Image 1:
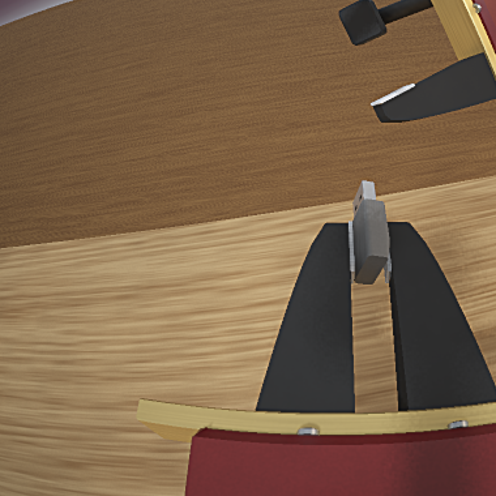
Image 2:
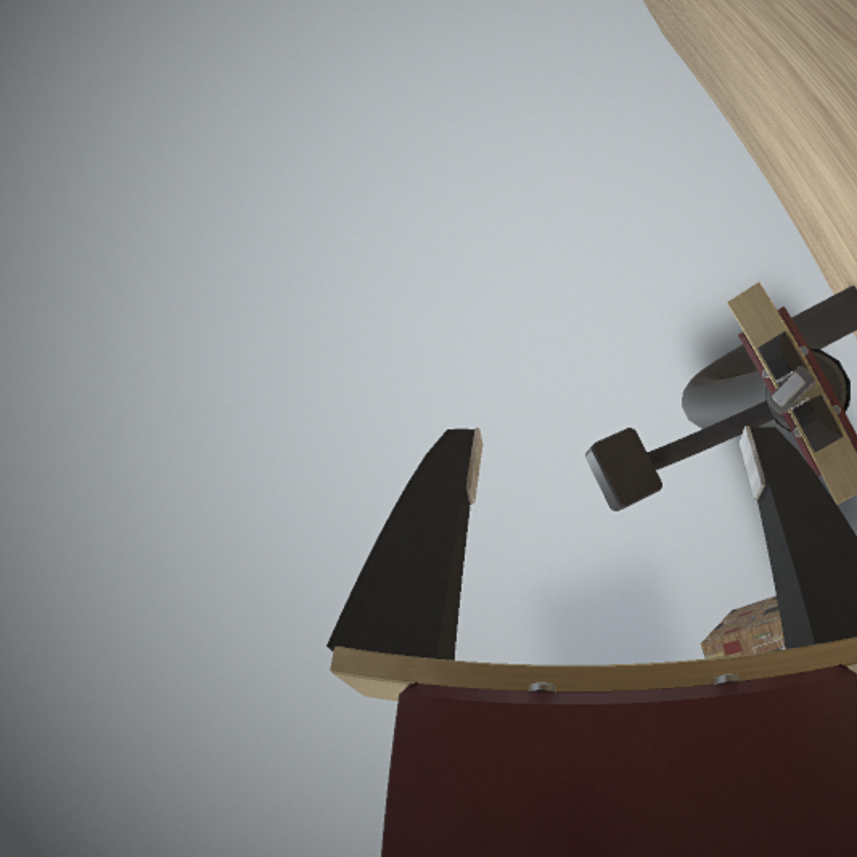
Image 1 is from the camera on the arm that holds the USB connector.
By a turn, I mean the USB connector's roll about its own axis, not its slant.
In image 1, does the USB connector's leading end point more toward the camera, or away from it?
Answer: Away
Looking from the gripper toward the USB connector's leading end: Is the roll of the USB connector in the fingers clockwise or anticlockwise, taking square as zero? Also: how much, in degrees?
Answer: 15° clockwise
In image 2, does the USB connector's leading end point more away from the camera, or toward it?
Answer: Toward
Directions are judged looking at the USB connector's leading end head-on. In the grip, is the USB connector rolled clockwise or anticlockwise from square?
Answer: Anticlockwise
